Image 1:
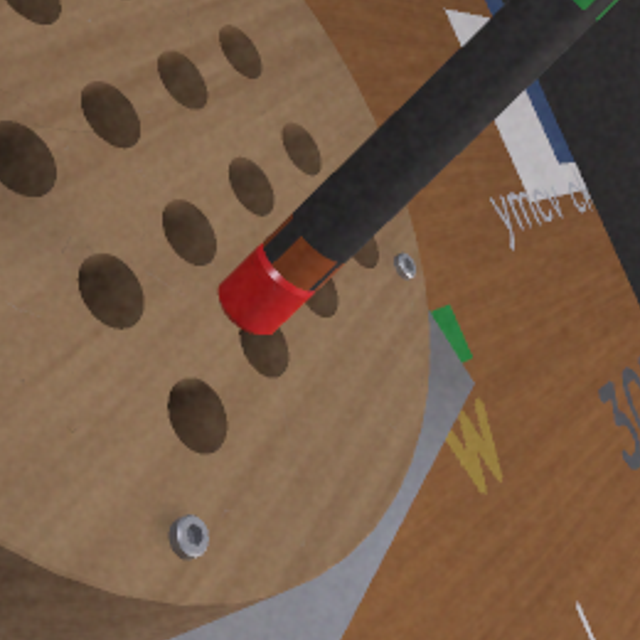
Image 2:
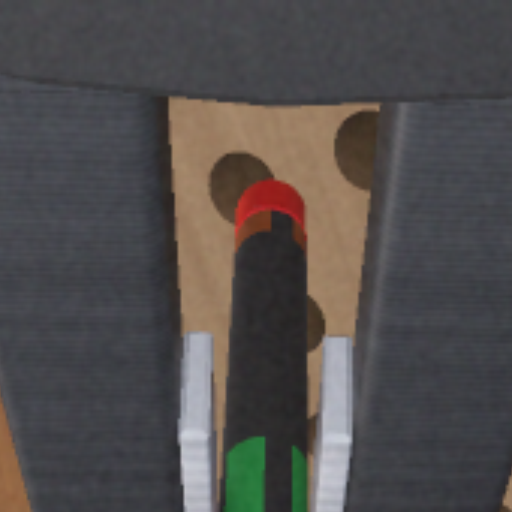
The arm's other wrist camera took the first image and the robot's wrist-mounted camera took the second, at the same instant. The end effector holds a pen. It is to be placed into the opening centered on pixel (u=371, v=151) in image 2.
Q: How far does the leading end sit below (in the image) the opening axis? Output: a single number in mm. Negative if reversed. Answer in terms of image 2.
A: 3.7

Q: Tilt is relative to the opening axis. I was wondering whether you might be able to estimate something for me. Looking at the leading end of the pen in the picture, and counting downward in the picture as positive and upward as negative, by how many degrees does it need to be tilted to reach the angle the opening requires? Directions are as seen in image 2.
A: +3°

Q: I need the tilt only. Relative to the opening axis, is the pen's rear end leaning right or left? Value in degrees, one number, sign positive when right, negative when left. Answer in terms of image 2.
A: 18

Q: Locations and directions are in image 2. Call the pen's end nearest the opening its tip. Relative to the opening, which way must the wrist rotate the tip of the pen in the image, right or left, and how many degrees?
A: Right, 18 degrees

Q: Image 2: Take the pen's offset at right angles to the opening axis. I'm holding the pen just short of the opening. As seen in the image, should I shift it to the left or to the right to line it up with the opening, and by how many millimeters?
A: To the right, 9.5 mm

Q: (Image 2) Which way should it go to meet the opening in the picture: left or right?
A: Right
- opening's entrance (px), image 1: [112, 290]
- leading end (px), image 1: [242, 312]
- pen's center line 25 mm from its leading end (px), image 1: [377, 181]
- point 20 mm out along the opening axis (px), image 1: [233, 228]
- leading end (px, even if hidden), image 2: [271, 211]
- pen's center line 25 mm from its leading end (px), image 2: [269, 307]
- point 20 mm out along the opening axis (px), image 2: [328, 208]
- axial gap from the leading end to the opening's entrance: 14.4 mm
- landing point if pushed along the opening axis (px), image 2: [304, 171]
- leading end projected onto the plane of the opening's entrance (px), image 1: [156, 355]

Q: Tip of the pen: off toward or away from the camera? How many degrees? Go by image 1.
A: Toward, 8°

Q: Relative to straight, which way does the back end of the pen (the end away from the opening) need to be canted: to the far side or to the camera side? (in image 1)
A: Camera side
